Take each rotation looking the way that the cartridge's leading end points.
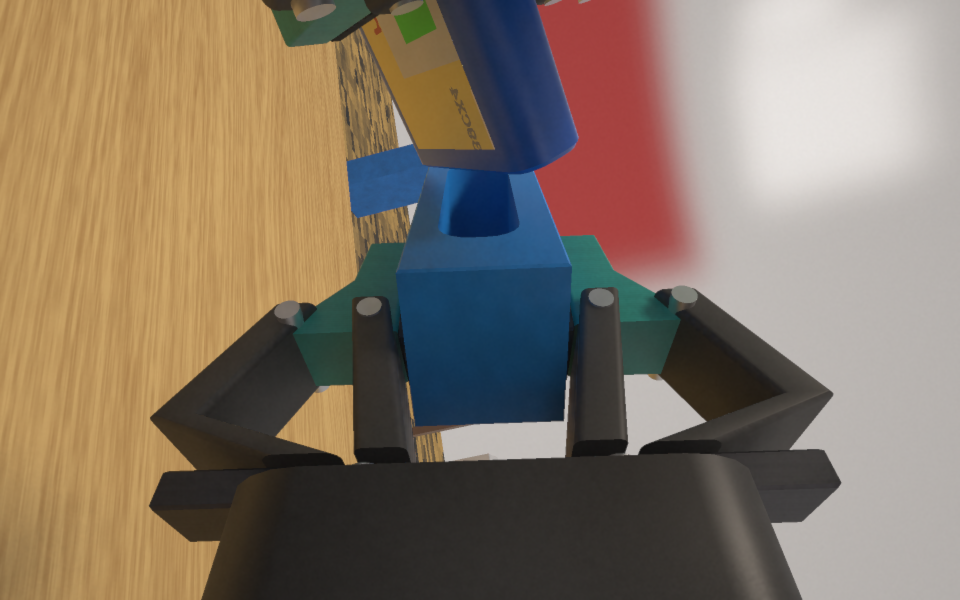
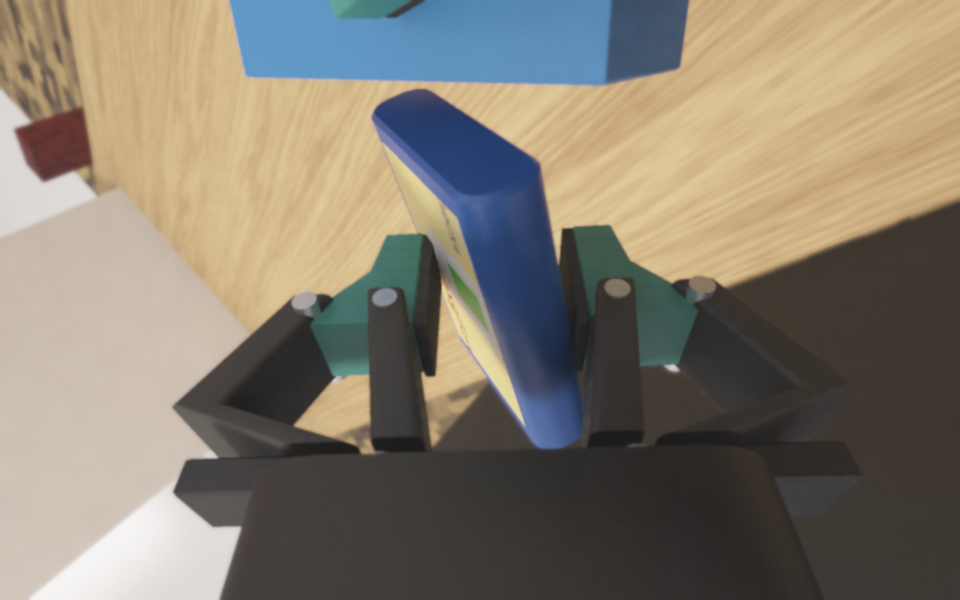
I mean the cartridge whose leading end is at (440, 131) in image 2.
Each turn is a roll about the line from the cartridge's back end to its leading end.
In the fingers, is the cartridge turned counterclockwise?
no
